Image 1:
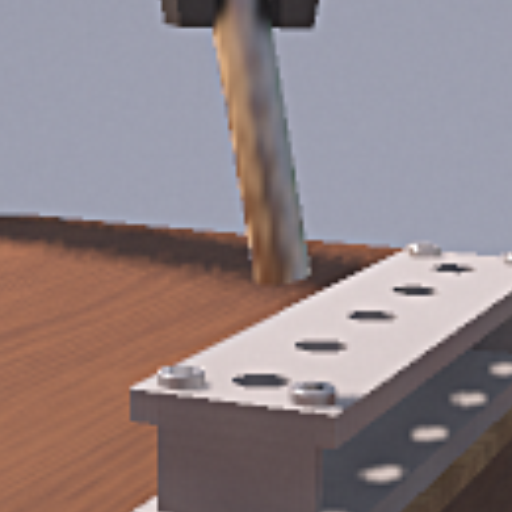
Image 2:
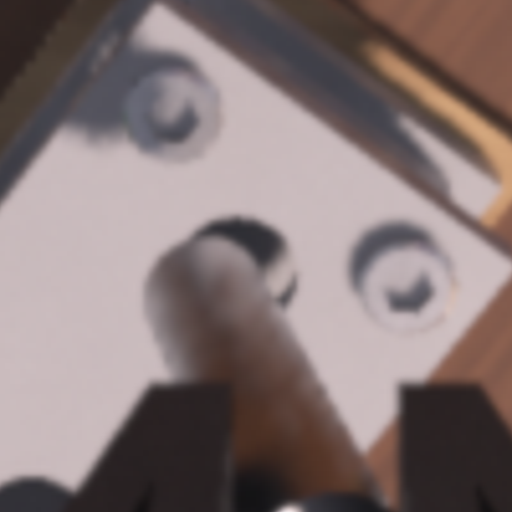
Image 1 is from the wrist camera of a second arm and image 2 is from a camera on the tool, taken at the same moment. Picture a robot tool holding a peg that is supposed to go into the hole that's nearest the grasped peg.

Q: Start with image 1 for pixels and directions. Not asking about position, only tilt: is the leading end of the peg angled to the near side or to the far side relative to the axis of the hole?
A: Far side

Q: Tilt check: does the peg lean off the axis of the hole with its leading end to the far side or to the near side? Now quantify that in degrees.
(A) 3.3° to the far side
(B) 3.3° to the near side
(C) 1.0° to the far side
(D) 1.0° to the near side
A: A

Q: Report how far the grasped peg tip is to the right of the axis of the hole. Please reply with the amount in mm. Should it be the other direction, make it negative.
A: +2.7

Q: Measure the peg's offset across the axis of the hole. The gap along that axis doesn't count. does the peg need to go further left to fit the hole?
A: yes

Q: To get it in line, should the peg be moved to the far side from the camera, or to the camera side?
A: To the far side from the camera, 3.3 mm.

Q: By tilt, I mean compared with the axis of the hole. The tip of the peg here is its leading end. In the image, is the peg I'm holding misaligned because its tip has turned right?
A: Yes

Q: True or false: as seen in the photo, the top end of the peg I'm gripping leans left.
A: True
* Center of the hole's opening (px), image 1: (262, 381)
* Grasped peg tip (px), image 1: (282, 276)
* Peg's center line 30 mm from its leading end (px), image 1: (248, 62)
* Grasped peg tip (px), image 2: (203, 296)
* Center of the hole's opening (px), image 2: (237, 274)
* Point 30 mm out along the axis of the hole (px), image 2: (224, 429)
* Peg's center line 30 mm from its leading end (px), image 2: (284, 461)
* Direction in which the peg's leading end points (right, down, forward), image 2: [-0.19, -0.28, 0.94]
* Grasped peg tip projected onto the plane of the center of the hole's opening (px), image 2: (211, 222)
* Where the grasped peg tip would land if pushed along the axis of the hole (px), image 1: (280, 387)
